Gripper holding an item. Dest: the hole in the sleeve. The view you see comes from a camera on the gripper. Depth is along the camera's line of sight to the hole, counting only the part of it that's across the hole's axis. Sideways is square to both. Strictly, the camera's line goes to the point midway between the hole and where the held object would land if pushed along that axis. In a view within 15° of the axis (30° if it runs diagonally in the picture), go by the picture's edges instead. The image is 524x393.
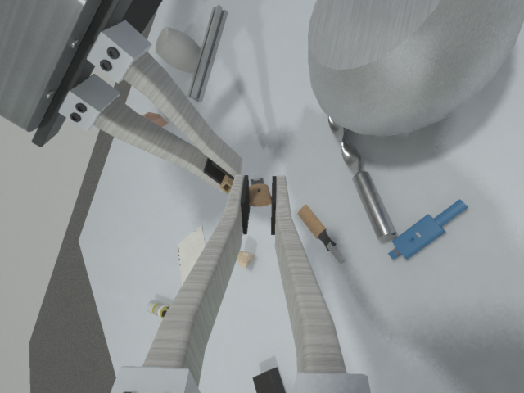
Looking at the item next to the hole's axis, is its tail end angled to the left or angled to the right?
Right
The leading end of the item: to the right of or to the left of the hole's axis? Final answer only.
Right
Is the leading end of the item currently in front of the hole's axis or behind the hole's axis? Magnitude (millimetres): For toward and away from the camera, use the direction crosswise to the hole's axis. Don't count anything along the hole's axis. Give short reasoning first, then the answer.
Tip at (256, 176), hole at (226, 187)
Gap along the axis ≈ 1.1 mm
Pushed straight in, it lands at (256, 175)
Its miss has a component of 22.5 px toward the viewer
Scale that way ≈ 1.27 px/mm
Offset = 22.5 / 1.27 = 17.7 mm
Answer: 17.7 mm in front
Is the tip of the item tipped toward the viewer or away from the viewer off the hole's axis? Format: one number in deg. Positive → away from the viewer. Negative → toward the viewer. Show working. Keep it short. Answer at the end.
Tip at (256, 176)
50 mm back along its center line: (260, 200)
If it were straight, that would be at (240, 227)
The difference has a component of 27.6 px toward the viewer
At about 1.61 px/mm, that's 27.6 / 1.61 = 17.1 mm
Its tail end leans asin(17.1 / 50) = 20° that way, so its tip points away from the viewer
Answer: 20
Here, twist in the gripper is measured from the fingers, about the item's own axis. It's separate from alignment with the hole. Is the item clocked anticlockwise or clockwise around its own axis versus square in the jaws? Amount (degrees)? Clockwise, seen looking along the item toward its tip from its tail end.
Hard to tell from this view: somewhere between 30 degrees clockwise and 18 degrees anticlockwise. I'd look again from closer, or from another side.
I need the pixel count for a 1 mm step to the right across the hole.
1.5
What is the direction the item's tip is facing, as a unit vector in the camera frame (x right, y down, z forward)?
[-0.08, -0.32, 0.94]
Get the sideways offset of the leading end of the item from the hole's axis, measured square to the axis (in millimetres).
23.2
